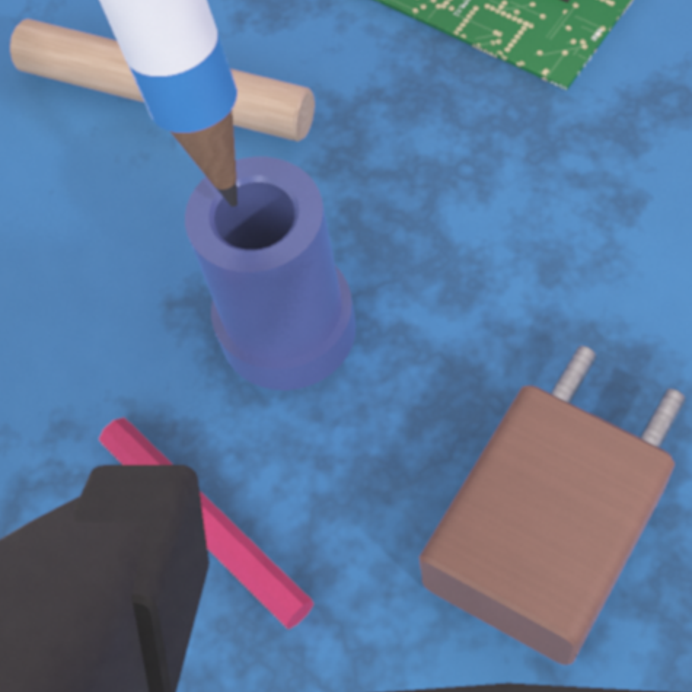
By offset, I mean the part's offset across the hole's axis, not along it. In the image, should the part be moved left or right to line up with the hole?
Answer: Right
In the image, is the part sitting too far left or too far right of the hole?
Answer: Left
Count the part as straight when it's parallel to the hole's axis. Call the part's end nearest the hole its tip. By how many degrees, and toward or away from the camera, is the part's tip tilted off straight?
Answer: 9 degrees, toward the camera.
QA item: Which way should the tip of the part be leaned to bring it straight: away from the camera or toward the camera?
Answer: The tip should be leaned 9° away from the camera.
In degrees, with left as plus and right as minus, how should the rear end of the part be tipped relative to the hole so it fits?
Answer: -3°
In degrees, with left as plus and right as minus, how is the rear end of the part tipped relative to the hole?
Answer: +3°
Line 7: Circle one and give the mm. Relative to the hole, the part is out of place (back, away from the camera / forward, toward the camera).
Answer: Forward, toward the camera, 1.2 mm
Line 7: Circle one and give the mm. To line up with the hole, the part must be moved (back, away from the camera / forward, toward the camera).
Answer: Back, away from the camera, 1.2 mm
